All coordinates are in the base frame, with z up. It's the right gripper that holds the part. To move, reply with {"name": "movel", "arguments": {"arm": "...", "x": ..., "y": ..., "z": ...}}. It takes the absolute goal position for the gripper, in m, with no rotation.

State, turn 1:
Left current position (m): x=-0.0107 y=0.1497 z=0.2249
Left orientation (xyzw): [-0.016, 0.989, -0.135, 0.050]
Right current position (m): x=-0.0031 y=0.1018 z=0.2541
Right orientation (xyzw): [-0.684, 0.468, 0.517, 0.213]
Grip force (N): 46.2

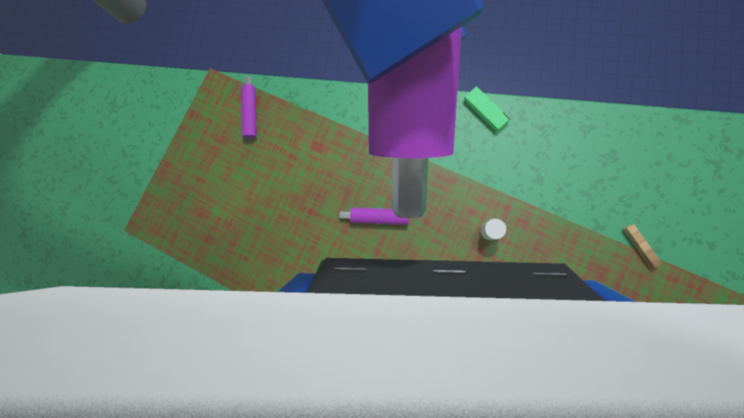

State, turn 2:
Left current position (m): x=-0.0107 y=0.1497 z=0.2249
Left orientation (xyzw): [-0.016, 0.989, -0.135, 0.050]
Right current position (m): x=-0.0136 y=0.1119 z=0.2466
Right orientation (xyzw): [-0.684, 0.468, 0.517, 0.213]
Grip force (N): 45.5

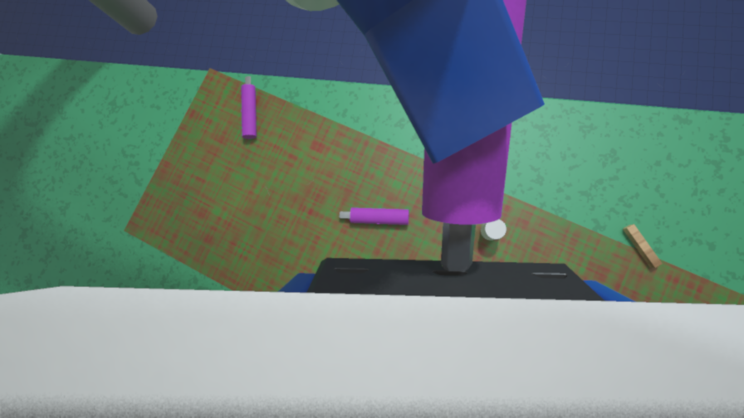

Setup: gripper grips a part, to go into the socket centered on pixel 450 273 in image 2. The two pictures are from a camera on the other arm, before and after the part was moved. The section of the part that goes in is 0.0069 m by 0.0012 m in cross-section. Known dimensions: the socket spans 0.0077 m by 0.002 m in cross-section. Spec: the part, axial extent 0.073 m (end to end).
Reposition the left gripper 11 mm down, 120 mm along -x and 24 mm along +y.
{"name": "movel", "arguments": {"arm": "left", "x": -0.1307, "y": 0.1737, "z": 0.2139}}
